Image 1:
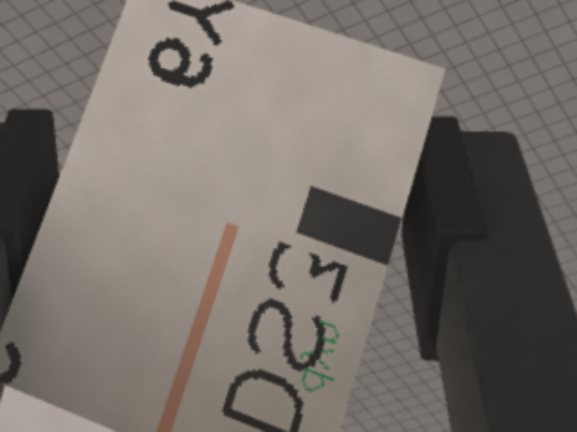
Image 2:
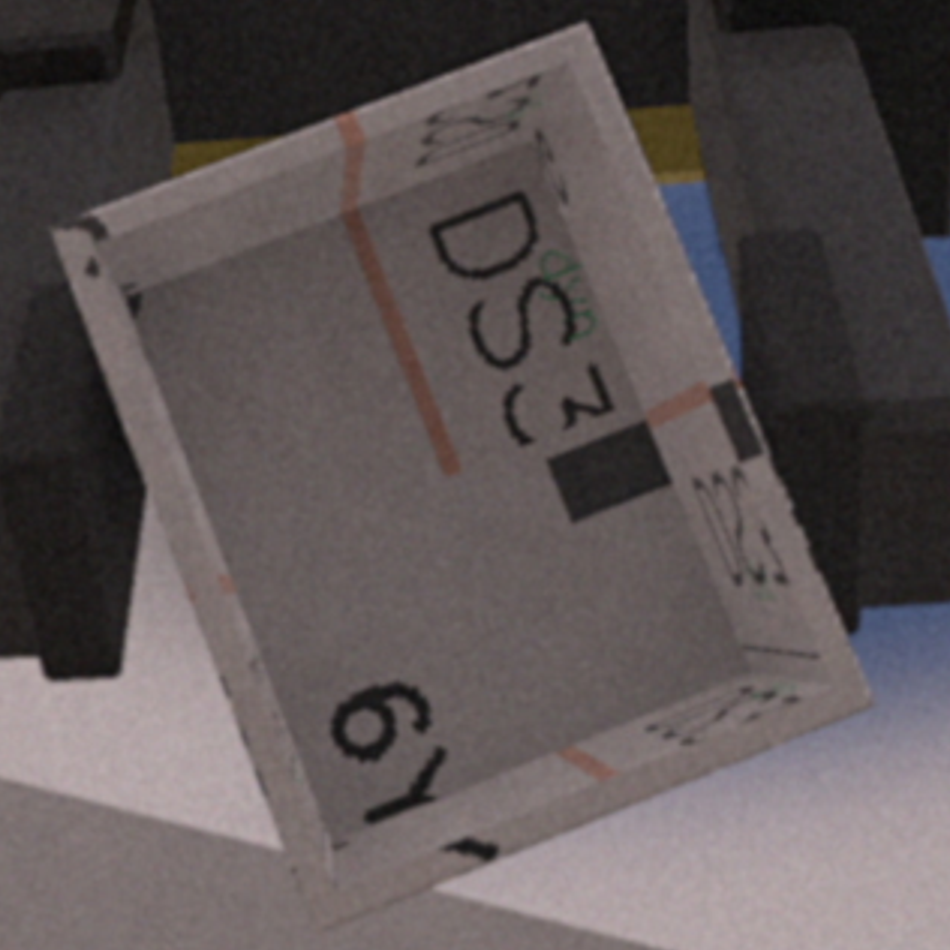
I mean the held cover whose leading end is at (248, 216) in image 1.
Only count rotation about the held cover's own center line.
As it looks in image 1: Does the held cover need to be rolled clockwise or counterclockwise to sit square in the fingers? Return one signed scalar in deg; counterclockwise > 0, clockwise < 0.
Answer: 18.0

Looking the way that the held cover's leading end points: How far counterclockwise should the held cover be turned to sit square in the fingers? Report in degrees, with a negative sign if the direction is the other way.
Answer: 18.0
